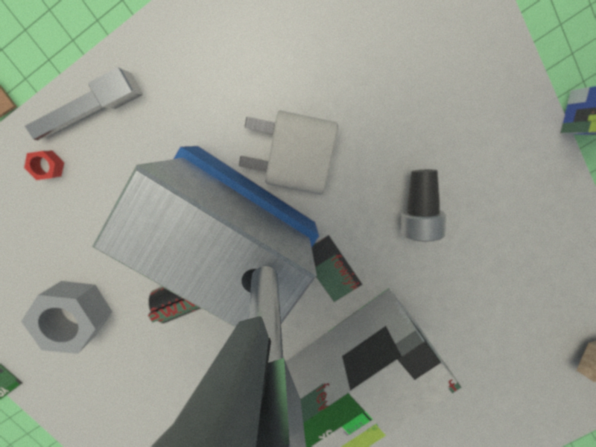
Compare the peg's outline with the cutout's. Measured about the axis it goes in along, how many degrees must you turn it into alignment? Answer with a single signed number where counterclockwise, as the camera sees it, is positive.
+40 degrees
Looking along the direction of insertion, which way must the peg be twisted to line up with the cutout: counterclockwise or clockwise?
counterclockwise
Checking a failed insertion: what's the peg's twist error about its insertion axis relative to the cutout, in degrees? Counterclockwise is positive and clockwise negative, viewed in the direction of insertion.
-40°
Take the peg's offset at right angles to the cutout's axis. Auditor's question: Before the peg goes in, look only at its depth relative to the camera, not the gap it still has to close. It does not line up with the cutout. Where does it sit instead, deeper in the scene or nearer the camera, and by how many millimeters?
Nearer the camera, 5.6 mm
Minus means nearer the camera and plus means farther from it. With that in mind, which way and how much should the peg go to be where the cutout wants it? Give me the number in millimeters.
+5.6 mm
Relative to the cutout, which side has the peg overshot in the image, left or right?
Right
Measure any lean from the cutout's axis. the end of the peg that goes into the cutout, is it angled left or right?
left
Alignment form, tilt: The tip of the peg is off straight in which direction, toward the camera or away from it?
The tip is off straight by 7° toward the camera.
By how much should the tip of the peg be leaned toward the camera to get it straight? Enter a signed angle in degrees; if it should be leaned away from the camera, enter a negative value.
-7°
